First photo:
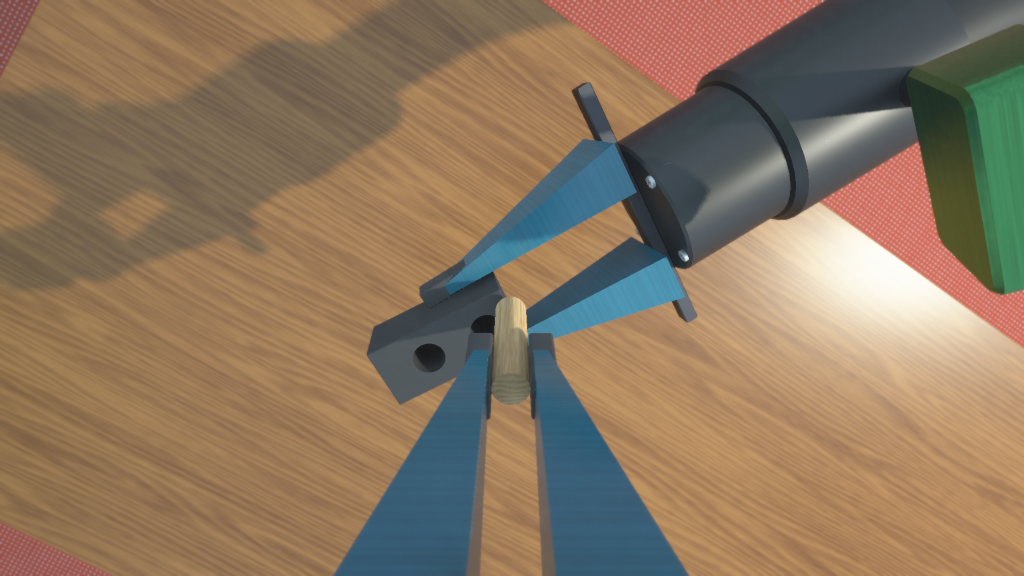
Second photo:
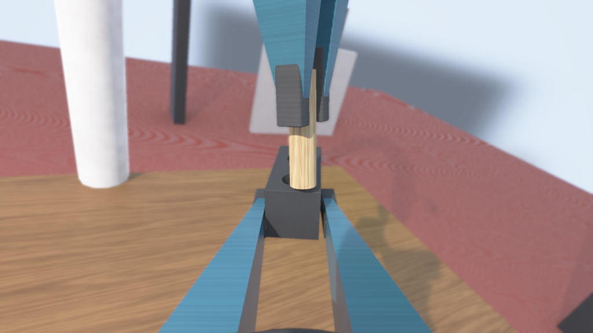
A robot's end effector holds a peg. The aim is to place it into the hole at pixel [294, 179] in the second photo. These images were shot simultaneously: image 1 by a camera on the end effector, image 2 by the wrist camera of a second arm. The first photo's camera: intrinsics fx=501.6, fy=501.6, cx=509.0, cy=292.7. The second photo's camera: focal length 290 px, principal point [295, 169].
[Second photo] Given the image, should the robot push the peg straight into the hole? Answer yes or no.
No. Tilt the peg's tail end 10° to the near side, pivoting on its tip. Shift the peg 3.9 mm left and 12.5 mm to the far side. Then slide it straight in.
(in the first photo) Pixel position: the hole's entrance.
[486, 329]
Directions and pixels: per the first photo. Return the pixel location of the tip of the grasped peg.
[510, 310]
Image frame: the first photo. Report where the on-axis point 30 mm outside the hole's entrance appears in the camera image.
[495, 366]
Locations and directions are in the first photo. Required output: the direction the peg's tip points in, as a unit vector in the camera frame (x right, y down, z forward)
[0.00, -0.45, 0.89]
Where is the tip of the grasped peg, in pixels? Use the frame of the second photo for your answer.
[303, 184]
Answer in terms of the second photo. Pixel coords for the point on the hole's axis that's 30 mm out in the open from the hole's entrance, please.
[294, 120]
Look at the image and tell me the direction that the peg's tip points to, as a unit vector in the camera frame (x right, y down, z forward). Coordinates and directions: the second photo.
[0.02, 0.96, 0.26]
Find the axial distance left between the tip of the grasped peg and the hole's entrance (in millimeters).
3.8 mm
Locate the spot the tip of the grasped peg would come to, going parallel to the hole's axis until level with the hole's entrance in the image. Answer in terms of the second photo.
[303, 192]
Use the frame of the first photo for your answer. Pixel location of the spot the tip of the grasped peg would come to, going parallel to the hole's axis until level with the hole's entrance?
[509, 306]
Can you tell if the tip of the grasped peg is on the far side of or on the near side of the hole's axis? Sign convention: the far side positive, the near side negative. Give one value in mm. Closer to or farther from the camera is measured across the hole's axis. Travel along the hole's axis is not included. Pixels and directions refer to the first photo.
-6.7
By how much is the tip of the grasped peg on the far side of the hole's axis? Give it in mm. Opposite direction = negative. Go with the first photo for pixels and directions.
-6.7
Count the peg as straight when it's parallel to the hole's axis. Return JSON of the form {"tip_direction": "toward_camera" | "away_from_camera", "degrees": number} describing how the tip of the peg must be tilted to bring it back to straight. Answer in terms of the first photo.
{"tip_direction": "away_from_camera", "degrees": 4}
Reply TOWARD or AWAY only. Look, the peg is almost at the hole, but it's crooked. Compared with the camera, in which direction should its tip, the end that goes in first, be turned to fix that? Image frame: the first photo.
AWAY
